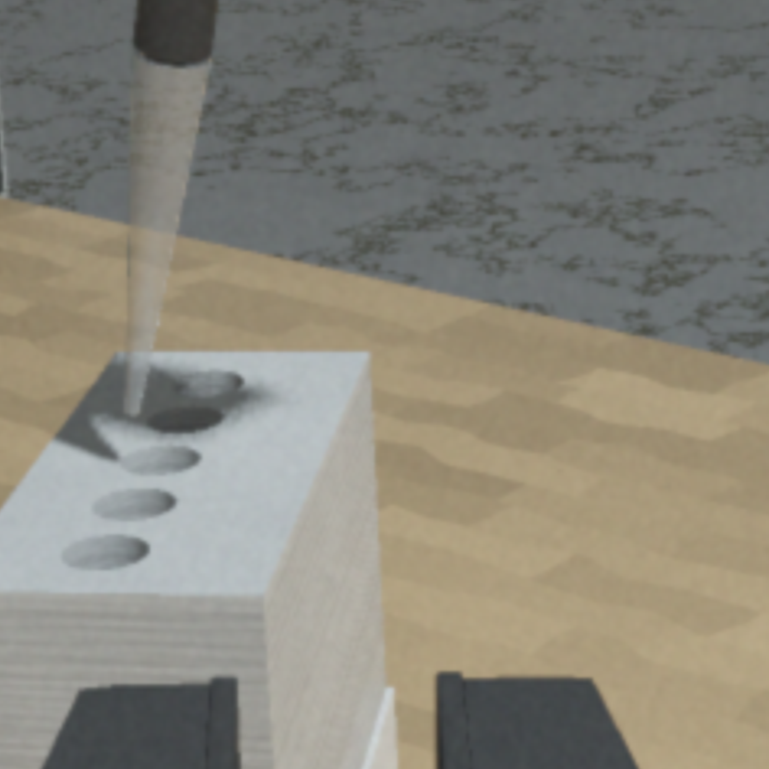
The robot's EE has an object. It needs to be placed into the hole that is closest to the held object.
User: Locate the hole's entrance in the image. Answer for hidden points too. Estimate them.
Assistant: [161, 460]

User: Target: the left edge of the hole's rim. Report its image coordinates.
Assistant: [120, 463]

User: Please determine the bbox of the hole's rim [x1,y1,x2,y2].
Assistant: [120, 445, 201, 475]

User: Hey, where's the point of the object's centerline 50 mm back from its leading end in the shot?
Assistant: [172, 50]

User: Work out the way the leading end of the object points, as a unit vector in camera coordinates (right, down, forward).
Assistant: [-0.14, 0.91, 0.40]

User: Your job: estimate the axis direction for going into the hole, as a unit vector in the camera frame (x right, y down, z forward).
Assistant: [0.04, 0.96, 0.27]

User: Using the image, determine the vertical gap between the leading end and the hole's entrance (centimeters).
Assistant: 0.80 cm

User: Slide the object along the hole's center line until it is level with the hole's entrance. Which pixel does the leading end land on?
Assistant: [136, 469]

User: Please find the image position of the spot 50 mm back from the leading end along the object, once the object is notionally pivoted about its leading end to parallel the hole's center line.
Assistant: [102, 31]

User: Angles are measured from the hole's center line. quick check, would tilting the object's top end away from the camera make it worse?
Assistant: no

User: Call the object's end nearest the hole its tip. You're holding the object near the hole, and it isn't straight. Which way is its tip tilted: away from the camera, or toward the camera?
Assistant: away

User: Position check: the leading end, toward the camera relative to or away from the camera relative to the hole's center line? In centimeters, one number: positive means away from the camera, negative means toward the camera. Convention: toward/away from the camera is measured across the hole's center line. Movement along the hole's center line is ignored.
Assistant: -0.23

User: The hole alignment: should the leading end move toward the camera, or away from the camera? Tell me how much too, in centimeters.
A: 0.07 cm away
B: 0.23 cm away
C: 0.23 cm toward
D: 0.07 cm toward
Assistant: B

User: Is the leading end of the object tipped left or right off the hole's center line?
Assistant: left

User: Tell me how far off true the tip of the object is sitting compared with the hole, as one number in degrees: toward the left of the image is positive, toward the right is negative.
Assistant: 9°

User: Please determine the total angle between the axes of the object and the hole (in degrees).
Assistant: 13°
